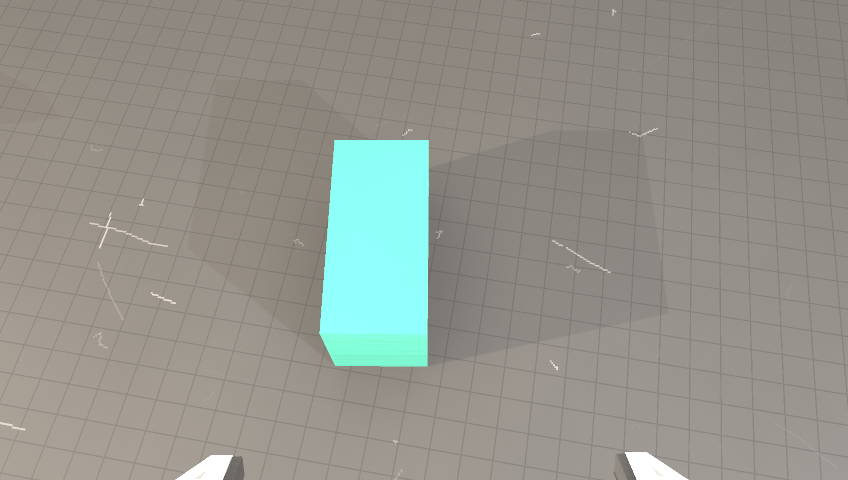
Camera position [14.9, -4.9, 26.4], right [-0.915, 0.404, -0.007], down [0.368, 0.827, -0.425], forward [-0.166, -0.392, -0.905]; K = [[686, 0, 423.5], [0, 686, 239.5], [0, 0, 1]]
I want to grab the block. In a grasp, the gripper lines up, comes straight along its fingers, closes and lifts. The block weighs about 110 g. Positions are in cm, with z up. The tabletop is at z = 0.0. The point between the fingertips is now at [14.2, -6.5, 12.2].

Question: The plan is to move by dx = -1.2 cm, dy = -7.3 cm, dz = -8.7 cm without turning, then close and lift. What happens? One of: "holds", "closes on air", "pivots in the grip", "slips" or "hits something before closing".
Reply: holds

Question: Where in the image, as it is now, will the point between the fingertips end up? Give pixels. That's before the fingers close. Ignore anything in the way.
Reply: [375, 286]

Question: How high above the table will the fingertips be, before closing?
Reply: 3.5 cm

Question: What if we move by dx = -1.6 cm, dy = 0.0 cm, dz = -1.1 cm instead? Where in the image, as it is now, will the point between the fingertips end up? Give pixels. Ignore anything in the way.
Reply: [497, 438]

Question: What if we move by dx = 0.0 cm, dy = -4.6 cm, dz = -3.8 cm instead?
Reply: [360, 319]

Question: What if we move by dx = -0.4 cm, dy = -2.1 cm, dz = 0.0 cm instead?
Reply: [405, 359]

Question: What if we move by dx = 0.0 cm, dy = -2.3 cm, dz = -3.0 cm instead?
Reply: [390, 389]

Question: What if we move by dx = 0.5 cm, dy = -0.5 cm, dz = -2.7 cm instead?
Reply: [403, 467]
